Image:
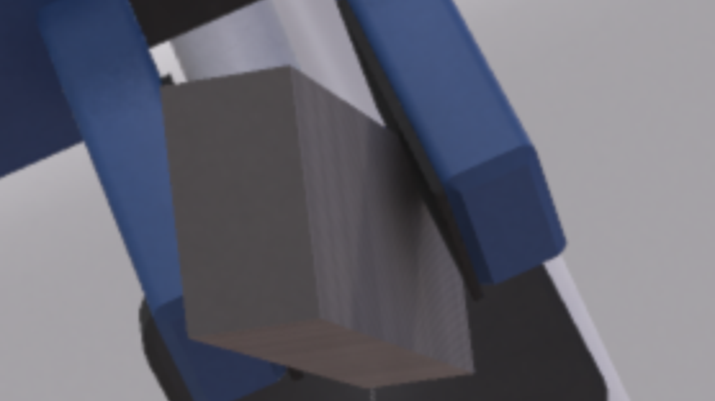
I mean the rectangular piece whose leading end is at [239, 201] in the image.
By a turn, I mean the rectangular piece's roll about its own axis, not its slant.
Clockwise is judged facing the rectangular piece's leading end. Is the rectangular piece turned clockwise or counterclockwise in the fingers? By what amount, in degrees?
Clockwise, 17°
